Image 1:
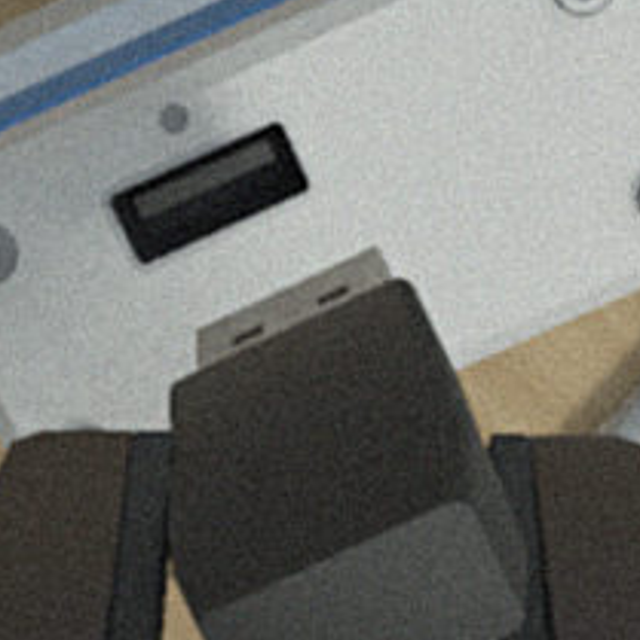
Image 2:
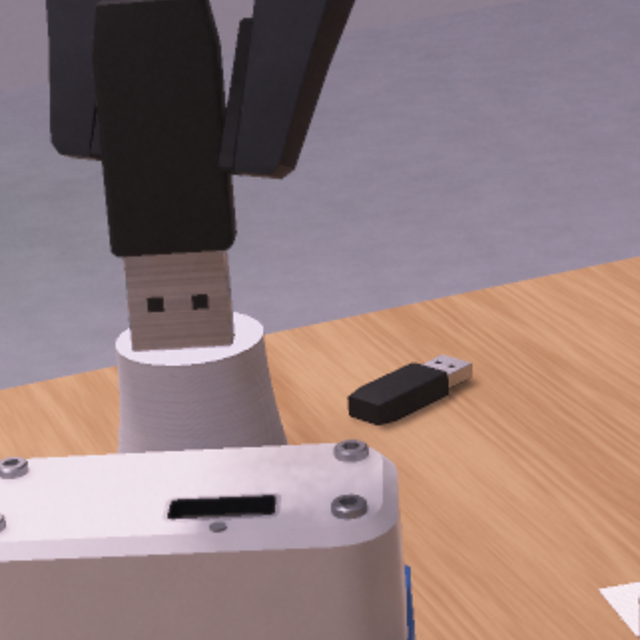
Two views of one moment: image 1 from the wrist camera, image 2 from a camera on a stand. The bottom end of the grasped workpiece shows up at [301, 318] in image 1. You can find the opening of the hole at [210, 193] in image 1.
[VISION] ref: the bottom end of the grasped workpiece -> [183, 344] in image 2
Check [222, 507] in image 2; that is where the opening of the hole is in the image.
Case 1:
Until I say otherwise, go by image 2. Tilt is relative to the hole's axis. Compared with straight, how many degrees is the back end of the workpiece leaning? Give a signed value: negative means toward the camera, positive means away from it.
+6°
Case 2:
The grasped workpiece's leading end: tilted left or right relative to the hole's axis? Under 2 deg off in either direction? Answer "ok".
ok
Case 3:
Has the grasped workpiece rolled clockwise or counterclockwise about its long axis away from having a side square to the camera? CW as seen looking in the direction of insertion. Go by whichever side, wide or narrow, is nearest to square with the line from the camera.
Clockwise
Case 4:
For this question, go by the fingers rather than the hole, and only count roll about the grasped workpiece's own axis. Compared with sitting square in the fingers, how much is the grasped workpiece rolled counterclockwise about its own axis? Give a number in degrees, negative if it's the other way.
26
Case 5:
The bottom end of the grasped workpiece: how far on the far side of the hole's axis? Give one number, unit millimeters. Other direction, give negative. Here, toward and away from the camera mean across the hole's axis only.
7
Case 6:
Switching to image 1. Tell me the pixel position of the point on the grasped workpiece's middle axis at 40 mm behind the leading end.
[359, 609]
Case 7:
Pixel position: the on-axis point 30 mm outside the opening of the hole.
[199, 282]
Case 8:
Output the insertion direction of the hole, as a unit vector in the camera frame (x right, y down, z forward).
[-0.07, -0.30, 0.95]
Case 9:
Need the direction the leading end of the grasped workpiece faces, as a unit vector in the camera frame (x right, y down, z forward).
[-0.11, -0.39, 0.92]
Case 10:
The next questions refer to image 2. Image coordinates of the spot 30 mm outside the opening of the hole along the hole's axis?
[196, 270]
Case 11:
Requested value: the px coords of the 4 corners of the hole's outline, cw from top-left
[171, 500], [276, 495], [274, 515], [166, 520]
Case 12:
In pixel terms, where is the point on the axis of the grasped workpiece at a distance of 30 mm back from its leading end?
[160, 96]
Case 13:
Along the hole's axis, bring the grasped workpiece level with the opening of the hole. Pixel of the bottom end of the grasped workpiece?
[199, 485]
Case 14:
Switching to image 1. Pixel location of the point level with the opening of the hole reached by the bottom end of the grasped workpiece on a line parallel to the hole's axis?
[295, 260]
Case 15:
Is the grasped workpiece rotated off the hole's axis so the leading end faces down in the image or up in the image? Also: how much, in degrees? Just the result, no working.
Up, 5 deg
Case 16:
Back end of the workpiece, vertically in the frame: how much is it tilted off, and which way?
5°, down
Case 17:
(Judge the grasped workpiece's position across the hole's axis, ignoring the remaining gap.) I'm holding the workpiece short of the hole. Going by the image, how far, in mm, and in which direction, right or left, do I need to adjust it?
6 mm, left
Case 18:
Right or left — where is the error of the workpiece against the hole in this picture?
Right
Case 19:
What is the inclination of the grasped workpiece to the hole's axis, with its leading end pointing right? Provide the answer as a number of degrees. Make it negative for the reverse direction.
-2
